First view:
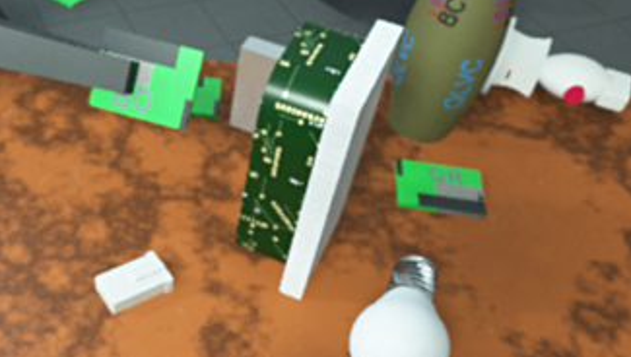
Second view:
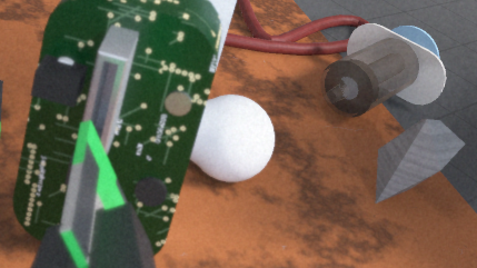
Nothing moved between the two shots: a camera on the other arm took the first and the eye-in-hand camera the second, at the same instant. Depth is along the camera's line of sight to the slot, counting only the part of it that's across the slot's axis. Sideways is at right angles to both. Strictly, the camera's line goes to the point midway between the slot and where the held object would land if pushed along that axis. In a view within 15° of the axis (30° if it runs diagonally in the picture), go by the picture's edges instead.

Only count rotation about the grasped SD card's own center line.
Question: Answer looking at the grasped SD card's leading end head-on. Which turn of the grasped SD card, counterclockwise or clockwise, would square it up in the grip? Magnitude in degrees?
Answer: 2 deg clockwise
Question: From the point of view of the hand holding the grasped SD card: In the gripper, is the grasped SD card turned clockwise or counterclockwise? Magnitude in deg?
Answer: 2 deg clockwise
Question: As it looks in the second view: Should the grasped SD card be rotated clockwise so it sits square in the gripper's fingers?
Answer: no
